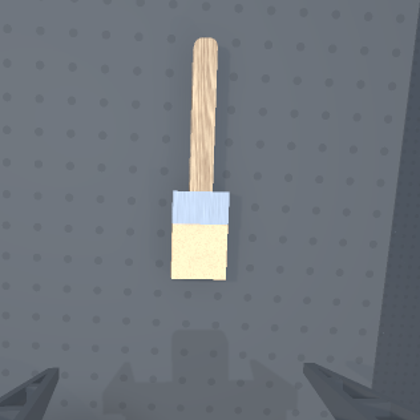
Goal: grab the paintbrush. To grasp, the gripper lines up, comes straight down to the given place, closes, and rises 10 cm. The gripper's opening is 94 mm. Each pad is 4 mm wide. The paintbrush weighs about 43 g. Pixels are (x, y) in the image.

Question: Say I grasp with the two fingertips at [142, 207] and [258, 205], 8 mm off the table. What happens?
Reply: It's held firmly, and lifts cleanly.
